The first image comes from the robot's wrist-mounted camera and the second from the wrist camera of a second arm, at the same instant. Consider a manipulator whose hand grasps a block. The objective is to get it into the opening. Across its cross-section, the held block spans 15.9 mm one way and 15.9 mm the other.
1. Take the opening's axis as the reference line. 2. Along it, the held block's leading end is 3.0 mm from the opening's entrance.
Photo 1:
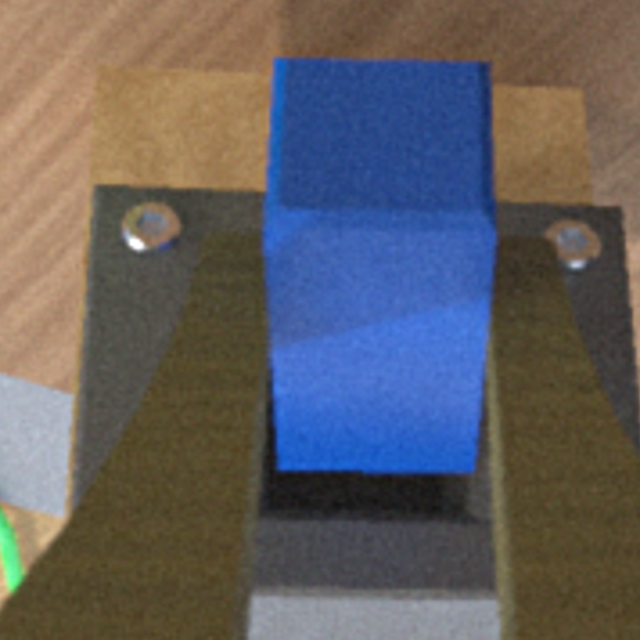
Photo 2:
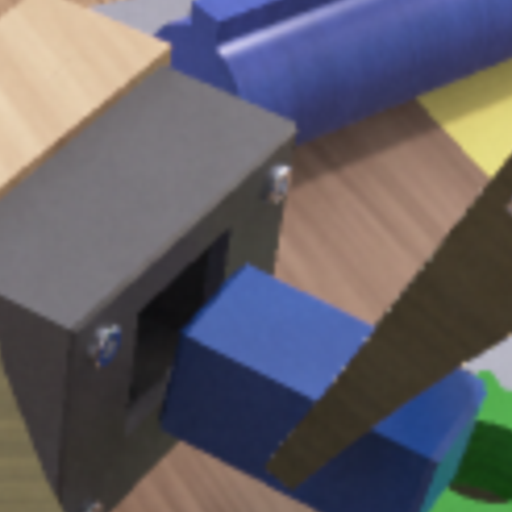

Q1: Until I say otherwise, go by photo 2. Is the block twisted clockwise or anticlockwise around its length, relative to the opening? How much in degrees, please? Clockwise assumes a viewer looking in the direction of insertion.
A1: clockwise, 2 deg
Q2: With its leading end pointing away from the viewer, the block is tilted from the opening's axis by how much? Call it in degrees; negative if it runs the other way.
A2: -7
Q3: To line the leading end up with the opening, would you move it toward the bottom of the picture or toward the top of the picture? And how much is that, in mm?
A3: up, 0.3 mm
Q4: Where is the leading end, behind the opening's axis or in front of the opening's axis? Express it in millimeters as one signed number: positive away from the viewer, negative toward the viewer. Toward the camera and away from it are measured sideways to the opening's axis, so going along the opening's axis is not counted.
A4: -0.3
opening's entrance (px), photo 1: (369, 411)
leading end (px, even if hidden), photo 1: (377, 396)
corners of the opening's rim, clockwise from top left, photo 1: (270, 321), (464, 328), (472, 505), (267, 501)
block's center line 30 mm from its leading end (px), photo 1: (381, 162)
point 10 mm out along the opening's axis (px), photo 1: (380, 354)
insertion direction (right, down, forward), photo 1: [-0.12, 0.50, 0.86]
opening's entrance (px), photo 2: (177, 331)
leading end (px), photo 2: (196, 343)
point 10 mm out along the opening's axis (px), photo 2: (248, 366)
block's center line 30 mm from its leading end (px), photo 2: (421, 457)
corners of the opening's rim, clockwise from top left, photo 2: (144, 315), (222, 242), (208, 347), (132, 421)
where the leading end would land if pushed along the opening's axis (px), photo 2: (175, 333)
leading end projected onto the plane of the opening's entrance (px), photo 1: (374, 412)
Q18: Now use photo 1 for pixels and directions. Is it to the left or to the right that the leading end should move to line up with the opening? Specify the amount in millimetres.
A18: left, 0.4 mm
